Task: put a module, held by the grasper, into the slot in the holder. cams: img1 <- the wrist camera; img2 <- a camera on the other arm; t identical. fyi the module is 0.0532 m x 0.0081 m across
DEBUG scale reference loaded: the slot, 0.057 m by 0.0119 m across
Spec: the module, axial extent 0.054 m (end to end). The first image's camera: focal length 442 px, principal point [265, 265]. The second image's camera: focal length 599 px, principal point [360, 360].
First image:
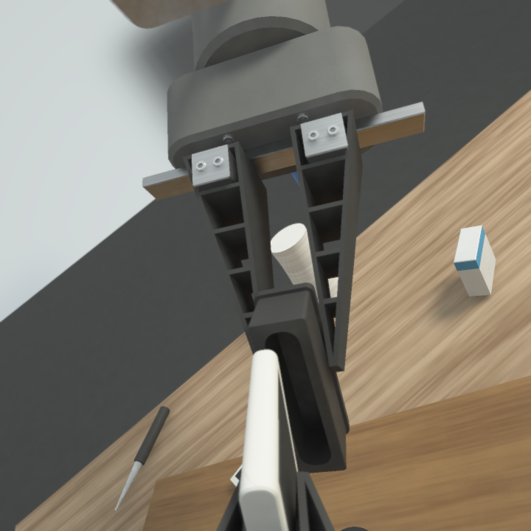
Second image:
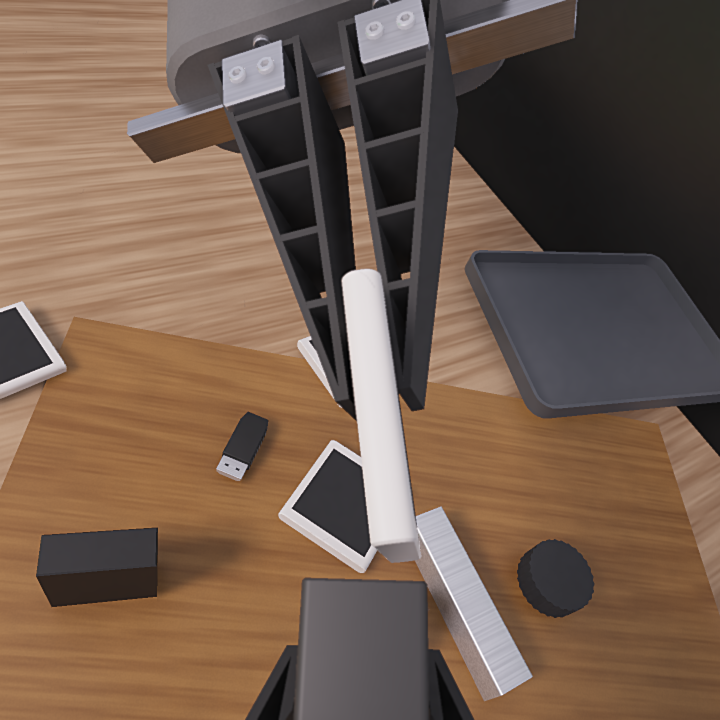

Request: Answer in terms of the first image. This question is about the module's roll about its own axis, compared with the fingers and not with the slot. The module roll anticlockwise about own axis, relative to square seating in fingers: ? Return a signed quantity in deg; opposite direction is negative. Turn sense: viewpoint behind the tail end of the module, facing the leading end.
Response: 9.0
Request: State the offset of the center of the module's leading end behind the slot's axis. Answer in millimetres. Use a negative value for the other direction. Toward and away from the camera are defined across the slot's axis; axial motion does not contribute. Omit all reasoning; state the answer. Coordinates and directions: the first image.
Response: 3
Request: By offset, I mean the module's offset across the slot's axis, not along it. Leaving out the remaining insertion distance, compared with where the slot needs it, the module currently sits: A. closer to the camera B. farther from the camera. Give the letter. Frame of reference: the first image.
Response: B
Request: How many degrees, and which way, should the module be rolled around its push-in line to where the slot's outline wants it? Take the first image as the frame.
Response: 6.1° counterclockwise.
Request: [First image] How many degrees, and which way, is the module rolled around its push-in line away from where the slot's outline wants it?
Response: 6.1° clockwise.
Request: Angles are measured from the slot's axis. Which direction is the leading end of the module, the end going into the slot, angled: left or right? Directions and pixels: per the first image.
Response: left
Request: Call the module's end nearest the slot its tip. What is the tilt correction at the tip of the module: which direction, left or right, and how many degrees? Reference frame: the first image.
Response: Right, 7.2°
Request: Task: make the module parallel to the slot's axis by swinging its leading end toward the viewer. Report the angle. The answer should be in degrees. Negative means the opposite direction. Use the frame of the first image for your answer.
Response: 2.8
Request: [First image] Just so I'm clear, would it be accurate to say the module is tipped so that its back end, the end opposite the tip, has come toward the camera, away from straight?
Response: Yes
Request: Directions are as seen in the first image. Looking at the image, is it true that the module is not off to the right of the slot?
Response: Yes
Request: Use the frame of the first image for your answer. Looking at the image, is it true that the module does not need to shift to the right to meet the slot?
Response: No
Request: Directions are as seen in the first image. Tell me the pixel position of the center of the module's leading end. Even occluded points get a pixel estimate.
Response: [276, 417]
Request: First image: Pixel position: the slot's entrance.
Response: [299, 402]
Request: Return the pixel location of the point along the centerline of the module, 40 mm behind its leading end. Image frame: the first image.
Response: [276, 522]
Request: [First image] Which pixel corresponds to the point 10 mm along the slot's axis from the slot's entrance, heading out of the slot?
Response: [296, 422]
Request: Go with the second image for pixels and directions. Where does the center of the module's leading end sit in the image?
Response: [400, 554]
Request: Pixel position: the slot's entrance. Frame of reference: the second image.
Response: [364, 586]
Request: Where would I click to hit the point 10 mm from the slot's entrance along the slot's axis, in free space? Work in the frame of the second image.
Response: [365, 536]
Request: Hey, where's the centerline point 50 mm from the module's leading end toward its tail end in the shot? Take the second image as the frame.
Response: [373, 339]
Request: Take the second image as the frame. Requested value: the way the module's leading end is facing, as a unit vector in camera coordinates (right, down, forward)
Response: [0.11, 0.92, -0.38]
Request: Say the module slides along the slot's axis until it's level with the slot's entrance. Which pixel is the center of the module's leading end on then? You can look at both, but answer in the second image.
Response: [400, 587]
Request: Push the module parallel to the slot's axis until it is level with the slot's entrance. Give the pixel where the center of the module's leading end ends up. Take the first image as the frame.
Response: [278, 404]
